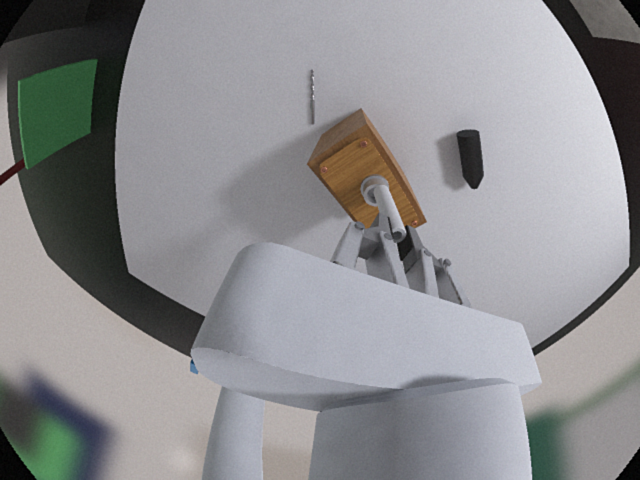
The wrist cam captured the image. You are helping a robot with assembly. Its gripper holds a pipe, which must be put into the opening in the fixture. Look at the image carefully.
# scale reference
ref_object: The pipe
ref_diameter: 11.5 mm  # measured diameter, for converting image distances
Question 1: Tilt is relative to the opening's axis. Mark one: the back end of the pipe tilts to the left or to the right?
right

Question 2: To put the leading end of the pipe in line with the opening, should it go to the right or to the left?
left

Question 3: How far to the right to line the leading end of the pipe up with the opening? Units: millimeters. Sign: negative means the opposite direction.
-4.4

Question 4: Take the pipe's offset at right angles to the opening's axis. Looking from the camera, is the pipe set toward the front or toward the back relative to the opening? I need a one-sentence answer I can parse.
It is set toward the front.

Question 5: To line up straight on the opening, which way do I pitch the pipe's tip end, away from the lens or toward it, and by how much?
Away from the lens, 3°

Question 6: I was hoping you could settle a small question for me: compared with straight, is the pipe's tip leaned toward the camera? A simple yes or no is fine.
Yes

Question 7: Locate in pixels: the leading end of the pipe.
(381, 191)

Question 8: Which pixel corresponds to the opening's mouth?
(376, 195)

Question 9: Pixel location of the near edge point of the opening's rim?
(374, 187)

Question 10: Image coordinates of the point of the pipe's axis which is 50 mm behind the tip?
(396, 235)

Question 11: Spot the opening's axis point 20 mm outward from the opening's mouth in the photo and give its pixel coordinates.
(378, 208)

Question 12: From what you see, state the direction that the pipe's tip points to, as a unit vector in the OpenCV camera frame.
[0.01, -0.65, 0.76]

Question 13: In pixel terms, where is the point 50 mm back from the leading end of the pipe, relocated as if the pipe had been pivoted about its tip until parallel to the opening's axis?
(389, 232)

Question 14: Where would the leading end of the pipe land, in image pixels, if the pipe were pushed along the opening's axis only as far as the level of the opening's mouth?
(380, 187)

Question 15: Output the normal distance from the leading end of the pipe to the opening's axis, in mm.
7.8 mm
